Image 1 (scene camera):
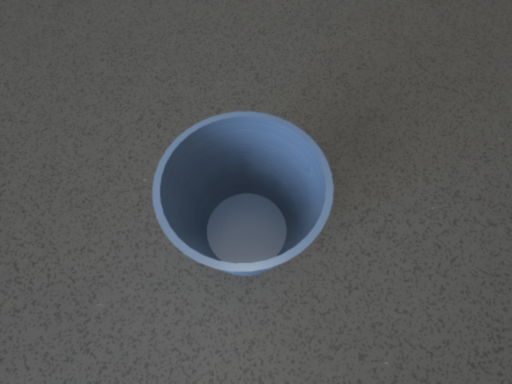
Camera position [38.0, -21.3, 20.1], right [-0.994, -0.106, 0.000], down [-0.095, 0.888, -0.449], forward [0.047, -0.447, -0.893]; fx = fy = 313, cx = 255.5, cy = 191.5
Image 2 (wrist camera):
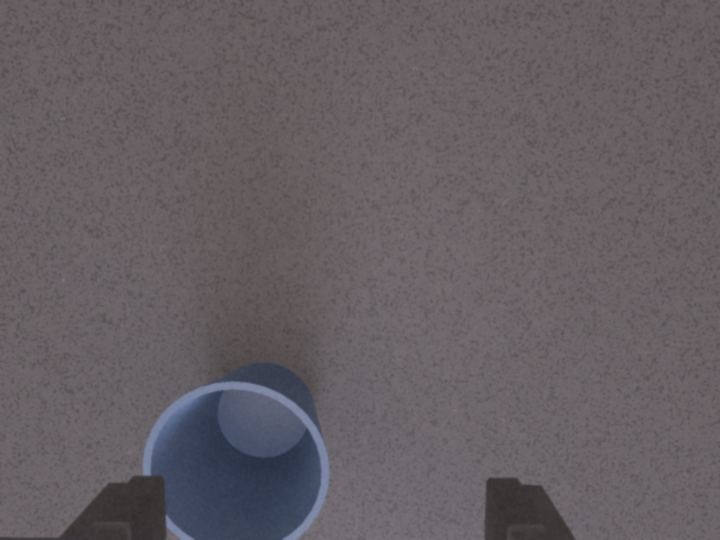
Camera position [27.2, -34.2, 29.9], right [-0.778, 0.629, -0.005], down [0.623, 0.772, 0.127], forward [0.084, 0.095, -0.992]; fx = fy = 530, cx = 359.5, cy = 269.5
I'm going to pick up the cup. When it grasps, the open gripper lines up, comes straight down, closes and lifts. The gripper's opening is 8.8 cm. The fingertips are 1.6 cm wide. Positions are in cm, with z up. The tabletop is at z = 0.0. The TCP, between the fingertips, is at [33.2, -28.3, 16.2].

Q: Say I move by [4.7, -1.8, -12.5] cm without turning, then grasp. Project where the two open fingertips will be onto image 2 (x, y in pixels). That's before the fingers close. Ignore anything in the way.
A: [163, 396] and [334, 397]

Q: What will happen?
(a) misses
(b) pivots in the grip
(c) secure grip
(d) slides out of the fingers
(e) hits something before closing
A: c

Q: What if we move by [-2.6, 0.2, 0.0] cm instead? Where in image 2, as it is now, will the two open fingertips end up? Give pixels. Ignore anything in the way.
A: [243, 457] and [566, 459]

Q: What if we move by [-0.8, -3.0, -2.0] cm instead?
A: [145, 385] and [432, 386]
